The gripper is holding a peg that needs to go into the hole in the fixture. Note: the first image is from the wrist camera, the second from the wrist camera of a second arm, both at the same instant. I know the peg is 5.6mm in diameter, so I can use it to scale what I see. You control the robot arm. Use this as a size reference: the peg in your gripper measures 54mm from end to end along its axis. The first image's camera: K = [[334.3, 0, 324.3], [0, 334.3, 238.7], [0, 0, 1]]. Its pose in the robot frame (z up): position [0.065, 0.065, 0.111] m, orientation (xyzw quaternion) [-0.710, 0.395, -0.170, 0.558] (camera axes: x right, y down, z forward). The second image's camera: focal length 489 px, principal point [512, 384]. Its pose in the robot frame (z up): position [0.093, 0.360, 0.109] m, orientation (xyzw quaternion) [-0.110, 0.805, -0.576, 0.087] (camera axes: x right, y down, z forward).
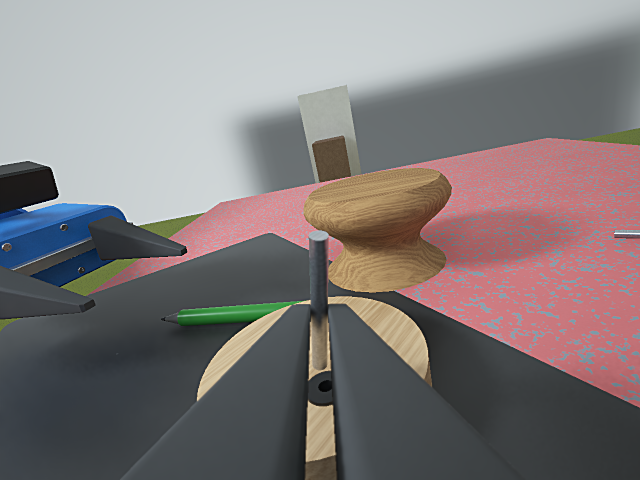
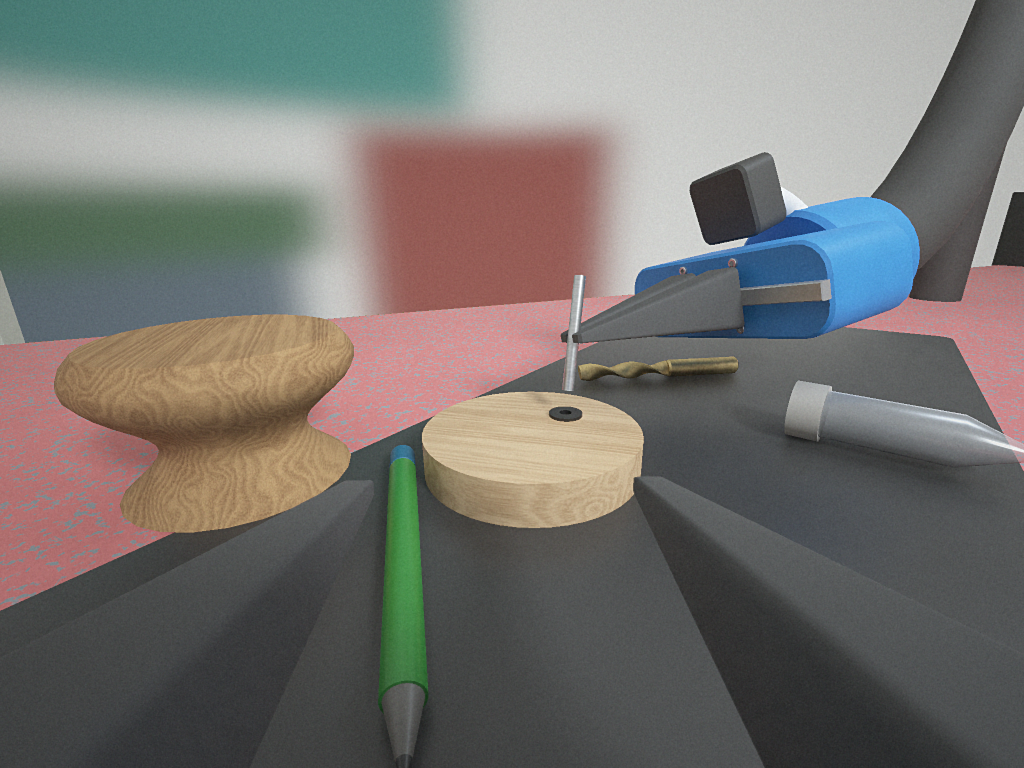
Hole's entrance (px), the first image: [325, 385]
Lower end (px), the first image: [319, 363]
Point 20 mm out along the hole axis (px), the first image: [314, 341]
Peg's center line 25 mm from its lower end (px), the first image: [319, 312]
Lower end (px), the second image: [567, 390]
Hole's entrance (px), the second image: [565, 412]
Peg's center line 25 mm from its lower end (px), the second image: [573, 337]
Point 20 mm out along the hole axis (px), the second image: [566, 372]
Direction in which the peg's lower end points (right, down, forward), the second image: [-0.10, 0.99, 0.06]
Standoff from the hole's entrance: 11.0 mm
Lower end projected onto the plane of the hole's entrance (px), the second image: [567, 412]
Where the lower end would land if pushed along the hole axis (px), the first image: [325, 387]
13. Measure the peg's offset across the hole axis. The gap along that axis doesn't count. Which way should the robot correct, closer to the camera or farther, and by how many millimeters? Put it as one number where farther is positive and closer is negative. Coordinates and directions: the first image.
+0.9 mm
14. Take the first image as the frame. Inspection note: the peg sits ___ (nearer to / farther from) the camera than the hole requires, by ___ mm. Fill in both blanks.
Nearer to, 0.9 mm
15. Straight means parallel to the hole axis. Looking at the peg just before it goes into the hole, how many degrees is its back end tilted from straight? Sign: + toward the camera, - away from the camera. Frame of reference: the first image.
+14°
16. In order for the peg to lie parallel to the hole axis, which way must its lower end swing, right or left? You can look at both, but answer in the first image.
Right
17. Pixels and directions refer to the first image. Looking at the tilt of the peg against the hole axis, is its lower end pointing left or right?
Left
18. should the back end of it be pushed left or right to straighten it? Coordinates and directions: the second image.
left
